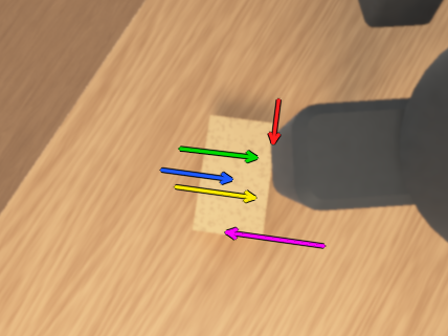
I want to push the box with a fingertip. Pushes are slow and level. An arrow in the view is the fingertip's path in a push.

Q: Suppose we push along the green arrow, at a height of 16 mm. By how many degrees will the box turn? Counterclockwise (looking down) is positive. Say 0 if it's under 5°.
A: -42

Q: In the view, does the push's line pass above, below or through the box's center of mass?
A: Above it
